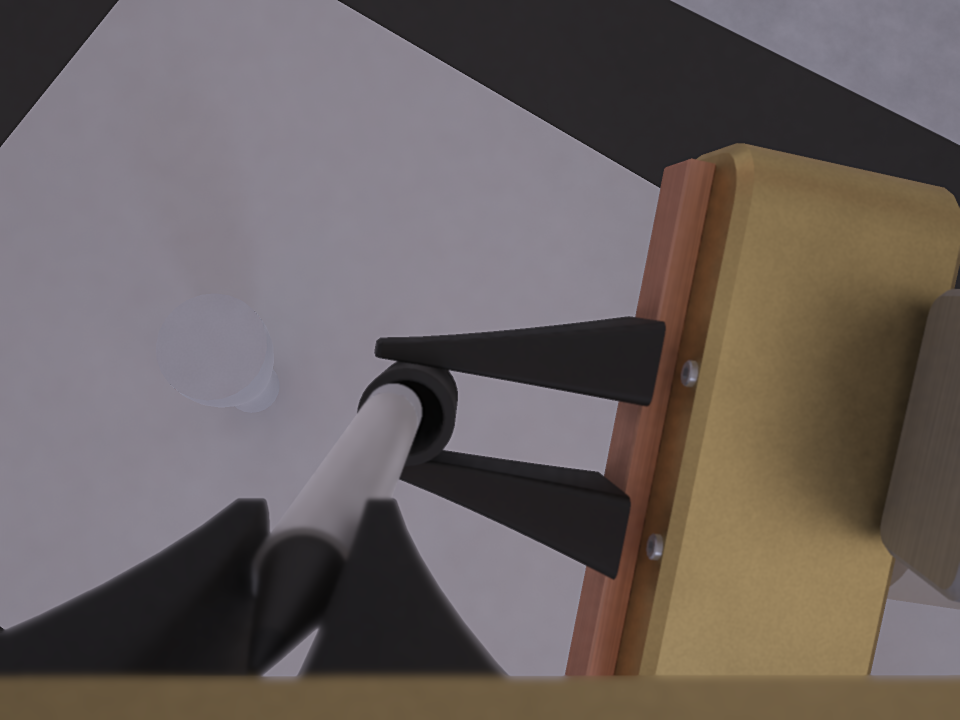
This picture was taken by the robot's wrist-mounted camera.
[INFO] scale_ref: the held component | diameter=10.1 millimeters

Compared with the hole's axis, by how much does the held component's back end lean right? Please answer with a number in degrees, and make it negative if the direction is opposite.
-1.3

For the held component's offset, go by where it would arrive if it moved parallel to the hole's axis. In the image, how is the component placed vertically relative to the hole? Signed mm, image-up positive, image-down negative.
+1.3 mm

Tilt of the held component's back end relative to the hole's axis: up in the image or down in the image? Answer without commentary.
Down

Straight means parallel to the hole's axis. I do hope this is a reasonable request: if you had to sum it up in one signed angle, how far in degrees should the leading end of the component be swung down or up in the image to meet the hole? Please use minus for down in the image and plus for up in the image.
-4.2°

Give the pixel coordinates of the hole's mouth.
(406,417)

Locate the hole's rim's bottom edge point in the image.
(406,454)

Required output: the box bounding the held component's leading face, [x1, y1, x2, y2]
[371, 388, 416, 432]

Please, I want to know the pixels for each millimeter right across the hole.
5.5

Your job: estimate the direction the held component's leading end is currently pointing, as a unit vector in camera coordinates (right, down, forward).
[0.01, -0.14, 0.99]

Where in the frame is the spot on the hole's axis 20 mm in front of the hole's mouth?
(397,433)

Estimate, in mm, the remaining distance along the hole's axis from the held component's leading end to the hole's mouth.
Can't tell exactly from nearly end-on: probably 0 to 6 mm. A side view would help.

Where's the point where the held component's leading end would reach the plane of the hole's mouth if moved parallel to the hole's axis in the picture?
(394,410)

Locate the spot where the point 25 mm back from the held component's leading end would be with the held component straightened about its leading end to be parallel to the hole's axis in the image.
(381,429)

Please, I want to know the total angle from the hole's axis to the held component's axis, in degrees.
4.4
